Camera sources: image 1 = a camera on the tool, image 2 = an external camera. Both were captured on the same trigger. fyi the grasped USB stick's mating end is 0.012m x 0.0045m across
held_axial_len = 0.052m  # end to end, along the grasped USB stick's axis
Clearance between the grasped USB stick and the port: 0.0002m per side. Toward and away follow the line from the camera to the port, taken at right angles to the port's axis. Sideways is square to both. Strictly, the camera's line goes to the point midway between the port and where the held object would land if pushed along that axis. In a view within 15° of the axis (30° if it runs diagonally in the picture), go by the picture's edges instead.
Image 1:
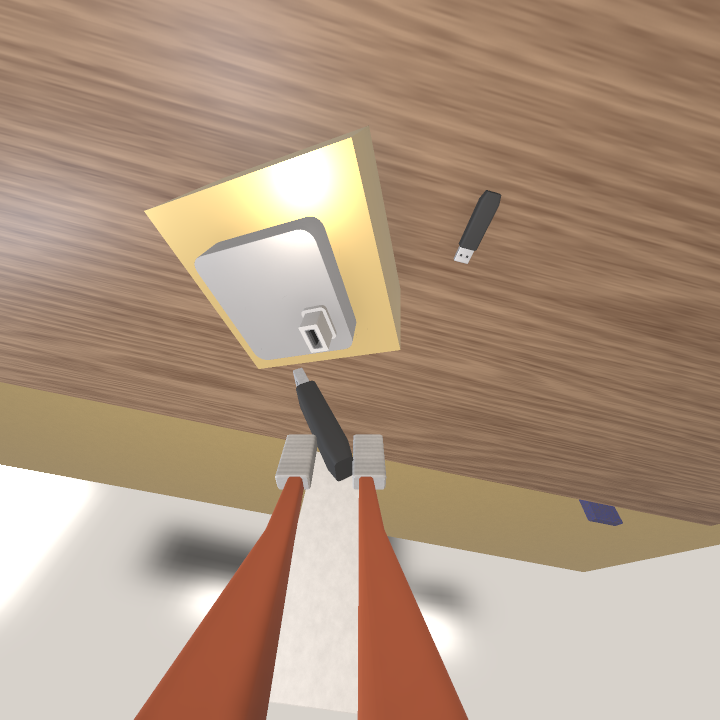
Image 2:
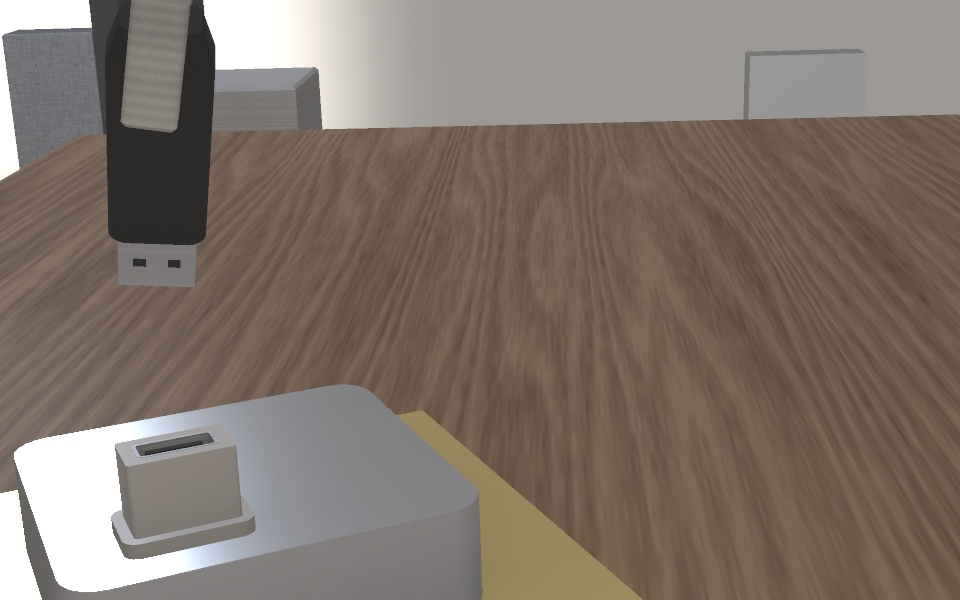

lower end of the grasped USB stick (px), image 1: x=299, y=378
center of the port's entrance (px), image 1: x=313, y=339
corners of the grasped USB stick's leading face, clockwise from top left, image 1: x=292, y=370, x=302, y=367, x=306, y=386, x=297, y=389
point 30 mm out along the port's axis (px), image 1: x=299, y=379
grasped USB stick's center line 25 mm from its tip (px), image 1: x=317, y=414
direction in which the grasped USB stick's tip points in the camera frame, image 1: [-0.45, -0.51, 0.73]
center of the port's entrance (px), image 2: x=175, y=444
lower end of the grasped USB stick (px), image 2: x=156, y=276
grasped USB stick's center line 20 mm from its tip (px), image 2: x=158, y=188
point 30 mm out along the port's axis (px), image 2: x=156, y=271
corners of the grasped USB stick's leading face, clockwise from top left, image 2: x=118, y=264, x=195, y=267, x=194, y=288, x=117, y=286
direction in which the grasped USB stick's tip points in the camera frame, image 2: [-0.19, 0.65, 0.74]
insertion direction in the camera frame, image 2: [0.03, 0.95, 0.30]
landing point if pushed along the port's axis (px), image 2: x=174, y=444
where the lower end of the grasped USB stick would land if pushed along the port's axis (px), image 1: x=313, y=339
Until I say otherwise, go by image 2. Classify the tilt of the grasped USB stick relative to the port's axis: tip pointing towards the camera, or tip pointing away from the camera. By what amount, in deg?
33° away
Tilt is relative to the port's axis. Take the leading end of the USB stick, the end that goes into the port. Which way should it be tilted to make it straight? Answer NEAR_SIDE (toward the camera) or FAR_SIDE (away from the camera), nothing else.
NEAR_SIDE
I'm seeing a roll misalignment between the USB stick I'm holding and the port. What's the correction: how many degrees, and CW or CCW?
15° CCW
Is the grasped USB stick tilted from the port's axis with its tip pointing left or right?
left
